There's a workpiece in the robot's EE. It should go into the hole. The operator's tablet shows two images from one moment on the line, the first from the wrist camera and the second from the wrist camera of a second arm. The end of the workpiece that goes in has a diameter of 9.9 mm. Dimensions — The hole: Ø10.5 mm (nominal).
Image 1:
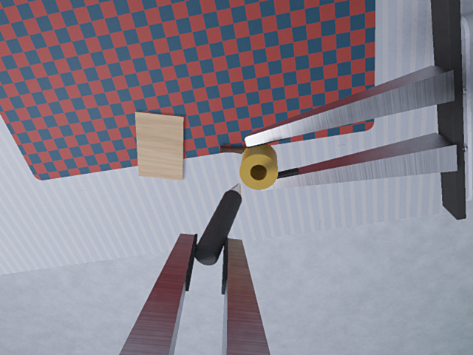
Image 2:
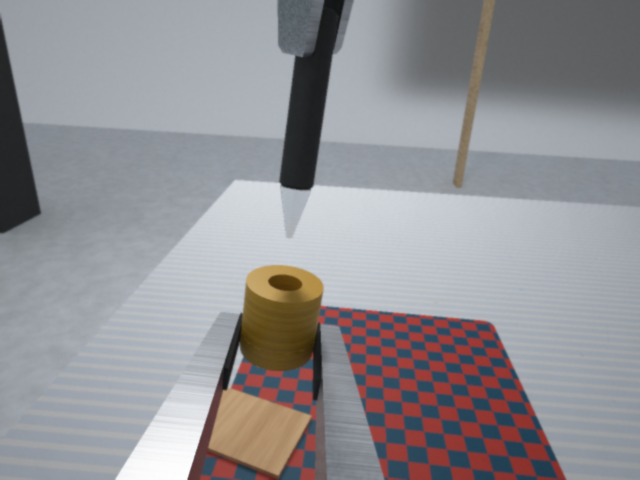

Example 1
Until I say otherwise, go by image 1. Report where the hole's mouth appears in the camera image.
[258, 172]

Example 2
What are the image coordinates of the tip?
[239, 184]

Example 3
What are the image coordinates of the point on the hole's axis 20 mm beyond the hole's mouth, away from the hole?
[257, 186]

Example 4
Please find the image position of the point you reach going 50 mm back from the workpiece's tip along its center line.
[216, 233]

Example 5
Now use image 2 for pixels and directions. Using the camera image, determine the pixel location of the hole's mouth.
[285, 282]

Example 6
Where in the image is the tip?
[289, 237]

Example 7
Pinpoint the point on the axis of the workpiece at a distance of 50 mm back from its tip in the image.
[311, 73]

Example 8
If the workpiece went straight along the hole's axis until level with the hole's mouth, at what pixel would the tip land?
[285, 265]

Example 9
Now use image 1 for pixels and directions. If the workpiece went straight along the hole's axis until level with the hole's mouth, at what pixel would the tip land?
[240, 177]

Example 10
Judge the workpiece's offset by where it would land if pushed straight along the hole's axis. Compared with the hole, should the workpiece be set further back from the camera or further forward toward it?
Further forward

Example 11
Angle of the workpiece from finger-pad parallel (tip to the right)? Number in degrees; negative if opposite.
12

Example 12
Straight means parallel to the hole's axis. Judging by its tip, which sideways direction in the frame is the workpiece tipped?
Right

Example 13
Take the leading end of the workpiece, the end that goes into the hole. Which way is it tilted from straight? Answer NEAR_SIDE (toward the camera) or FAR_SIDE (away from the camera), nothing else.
NEAR_SIDE

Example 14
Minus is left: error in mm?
-11 mm

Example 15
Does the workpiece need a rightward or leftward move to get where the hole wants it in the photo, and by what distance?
Rightward, 11 mm
